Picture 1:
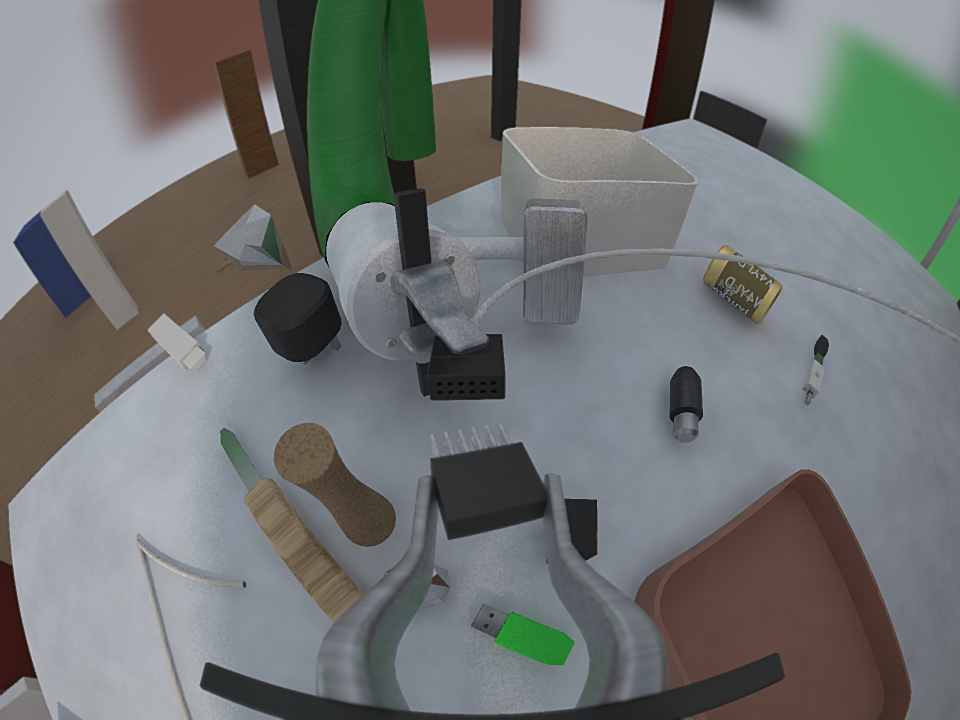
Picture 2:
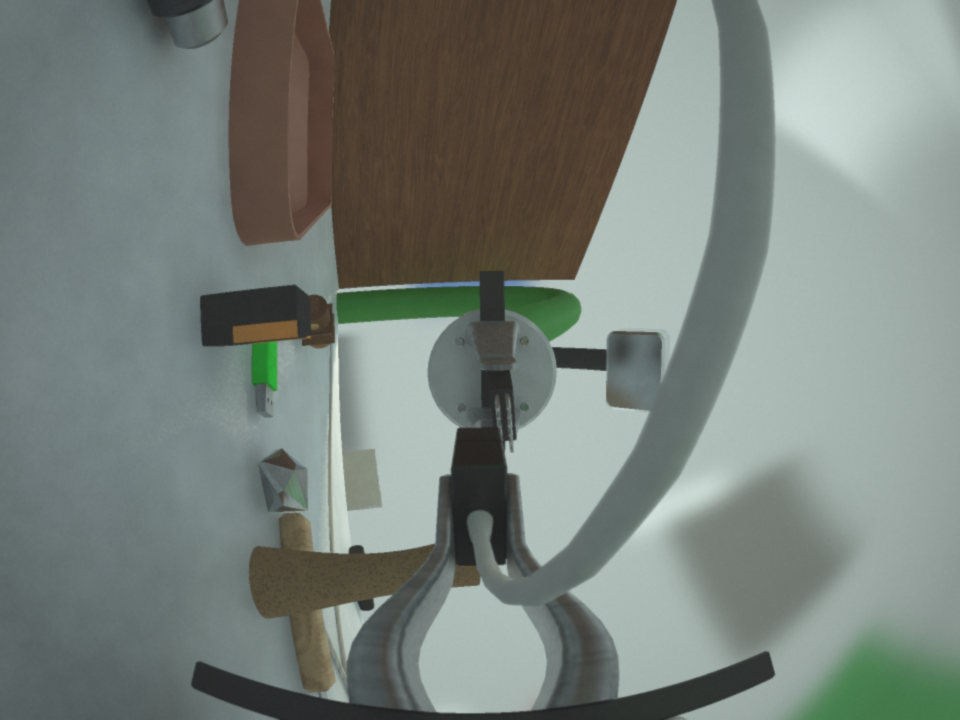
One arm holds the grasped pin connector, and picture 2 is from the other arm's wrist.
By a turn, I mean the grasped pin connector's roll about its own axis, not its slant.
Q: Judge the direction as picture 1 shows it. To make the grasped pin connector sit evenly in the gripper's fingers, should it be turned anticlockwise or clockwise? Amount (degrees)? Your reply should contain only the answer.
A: anticlockwise, 5°
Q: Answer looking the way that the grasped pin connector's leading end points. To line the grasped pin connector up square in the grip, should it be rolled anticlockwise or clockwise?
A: anticlockwise
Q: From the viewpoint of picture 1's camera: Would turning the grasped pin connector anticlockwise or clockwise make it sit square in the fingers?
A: anticlockwise
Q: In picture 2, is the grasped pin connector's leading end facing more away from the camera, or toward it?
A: toward
